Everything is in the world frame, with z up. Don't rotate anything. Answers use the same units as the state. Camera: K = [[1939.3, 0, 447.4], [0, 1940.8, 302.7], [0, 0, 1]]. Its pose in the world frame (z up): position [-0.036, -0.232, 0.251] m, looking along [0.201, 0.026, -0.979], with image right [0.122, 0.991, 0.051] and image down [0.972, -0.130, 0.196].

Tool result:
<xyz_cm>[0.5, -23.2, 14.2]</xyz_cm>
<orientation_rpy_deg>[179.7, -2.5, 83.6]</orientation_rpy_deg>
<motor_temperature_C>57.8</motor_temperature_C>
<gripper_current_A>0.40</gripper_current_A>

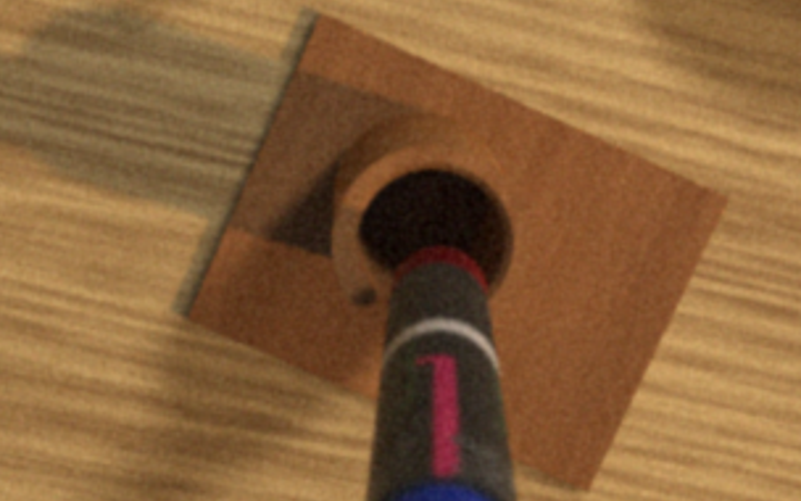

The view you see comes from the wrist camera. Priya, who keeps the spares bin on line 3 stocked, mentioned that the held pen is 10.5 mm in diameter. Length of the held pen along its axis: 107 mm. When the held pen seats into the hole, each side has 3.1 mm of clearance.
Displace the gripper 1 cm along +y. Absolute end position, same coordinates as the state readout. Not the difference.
[0.5, -22.2, 14.2]
